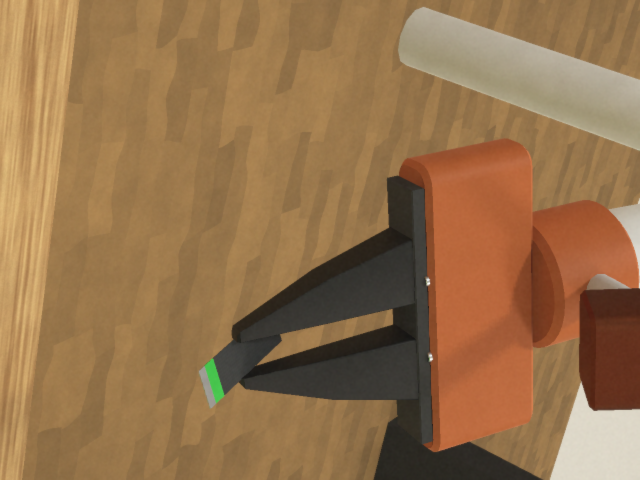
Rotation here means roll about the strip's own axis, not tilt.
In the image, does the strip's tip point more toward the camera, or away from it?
toward

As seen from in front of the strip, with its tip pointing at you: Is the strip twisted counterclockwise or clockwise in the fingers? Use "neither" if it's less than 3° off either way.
counterclockwise

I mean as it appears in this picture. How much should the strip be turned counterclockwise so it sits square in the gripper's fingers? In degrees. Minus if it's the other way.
-10

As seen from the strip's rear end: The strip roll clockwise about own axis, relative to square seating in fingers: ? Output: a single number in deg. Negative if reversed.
10
